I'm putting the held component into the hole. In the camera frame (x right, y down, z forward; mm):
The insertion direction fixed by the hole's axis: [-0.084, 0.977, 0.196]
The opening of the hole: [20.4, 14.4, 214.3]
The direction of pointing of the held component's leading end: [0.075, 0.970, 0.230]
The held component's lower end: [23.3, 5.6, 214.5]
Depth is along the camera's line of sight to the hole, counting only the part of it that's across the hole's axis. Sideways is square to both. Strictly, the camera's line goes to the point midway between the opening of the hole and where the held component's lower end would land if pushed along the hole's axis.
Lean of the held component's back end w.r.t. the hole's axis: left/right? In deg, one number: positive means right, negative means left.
-9

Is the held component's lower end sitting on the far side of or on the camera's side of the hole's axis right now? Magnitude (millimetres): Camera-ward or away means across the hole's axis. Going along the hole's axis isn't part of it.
2.2 mm to the far side

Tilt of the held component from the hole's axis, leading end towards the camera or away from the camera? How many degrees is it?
3° away

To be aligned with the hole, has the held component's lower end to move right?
No
